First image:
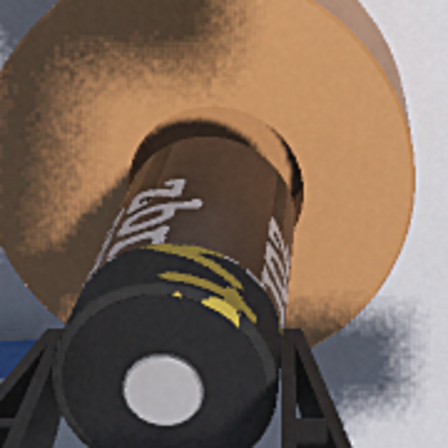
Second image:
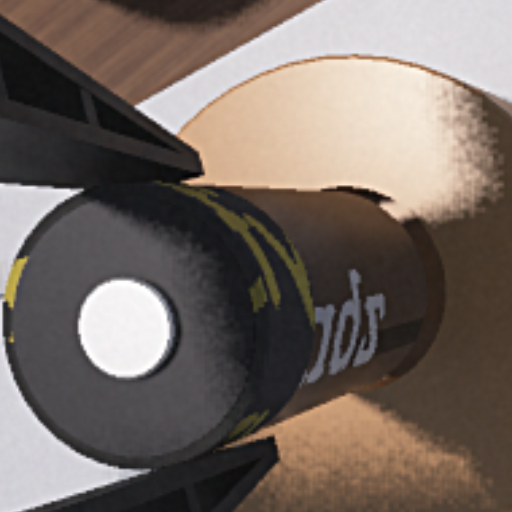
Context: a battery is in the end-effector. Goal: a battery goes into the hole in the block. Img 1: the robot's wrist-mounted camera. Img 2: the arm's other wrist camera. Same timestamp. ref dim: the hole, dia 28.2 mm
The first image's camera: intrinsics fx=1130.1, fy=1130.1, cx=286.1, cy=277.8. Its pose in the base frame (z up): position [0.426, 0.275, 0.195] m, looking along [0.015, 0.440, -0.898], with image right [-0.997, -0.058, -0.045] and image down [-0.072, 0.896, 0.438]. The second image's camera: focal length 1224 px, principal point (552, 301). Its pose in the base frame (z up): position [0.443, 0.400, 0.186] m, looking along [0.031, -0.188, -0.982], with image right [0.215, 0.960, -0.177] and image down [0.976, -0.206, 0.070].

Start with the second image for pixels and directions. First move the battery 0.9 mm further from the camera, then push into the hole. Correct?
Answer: Yes. It's already straight, so go ahead.
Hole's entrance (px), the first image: (215, 191)
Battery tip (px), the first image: (210, 216)
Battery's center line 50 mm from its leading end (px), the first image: (164, 386)
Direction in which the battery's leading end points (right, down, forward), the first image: [0.05, -0.44, 0.90]
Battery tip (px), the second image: (330, 291)
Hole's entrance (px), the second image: (345, 290)
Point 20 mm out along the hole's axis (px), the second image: (288, 300)
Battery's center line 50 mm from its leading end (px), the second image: (131, 327)
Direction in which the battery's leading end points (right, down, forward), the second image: [0.18, -0.07, 0.98]
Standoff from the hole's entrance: 8.1 mm
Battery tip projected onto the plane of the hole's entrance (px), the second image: (352, 288)
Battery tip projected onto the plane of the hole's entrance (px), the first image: (216, 196)
